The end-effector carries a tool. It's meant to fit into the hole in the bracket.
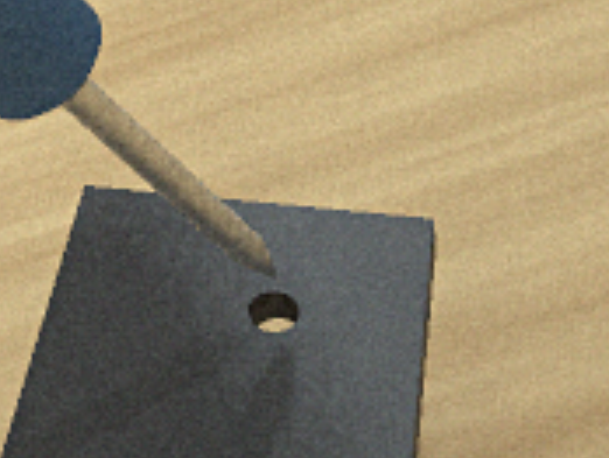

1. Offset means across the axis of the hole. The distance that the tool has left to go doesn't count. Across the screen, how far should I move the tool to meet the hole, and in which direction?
1 mm to the left
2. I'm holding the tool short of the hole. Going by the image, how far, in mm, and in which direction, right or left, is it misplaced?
1 mm, right
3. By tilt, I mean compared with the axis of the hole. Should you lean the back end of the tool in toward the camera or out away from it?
away
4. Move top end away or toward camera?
away
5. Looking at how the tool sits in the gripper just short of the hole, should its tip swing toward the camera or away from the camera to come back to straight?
Its tip should swing 5° toward the camera.
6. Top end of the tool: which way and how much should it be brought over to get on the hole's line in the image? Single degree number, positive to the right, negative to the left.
23°
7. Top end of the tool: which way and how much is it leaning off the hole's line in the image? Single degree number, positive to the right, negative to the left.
-23°
